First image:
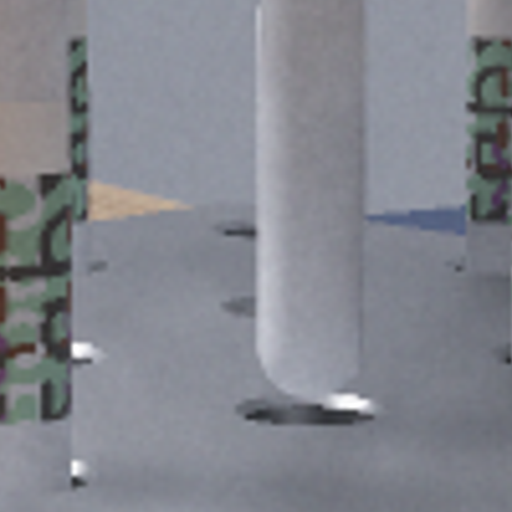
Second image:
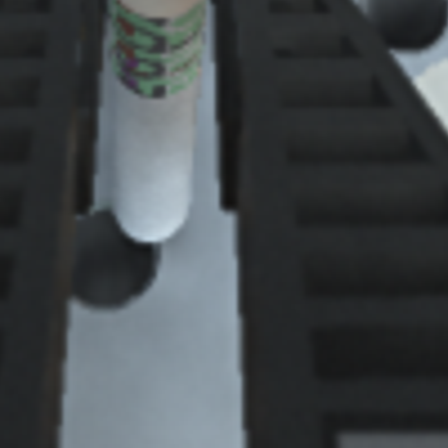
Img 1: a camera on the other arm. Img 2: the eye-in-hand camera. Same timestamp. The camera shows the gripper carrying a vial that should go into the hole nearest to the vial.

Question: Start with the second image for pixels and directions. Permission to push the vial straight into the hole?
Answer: Not yet. Shift the vial 5.1 mm to the left and 3.7 mm toward the viewer. Then push it straight in.
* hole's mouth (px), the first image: (309, 409)
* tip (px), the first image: (310, 396)
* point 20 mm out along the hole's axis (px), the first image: (311, 167)
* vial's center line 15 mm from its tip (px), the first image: (311, 210)
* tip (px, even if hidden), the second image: (151, 213)
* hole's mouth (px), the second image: (105, 255)
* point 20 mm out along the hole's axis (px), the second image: (104, 198)
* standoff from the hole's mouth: 2.5 mm
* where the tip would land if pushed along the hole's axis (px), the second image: (150, 220)
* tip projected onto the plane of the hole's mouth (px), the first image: (310, 426)
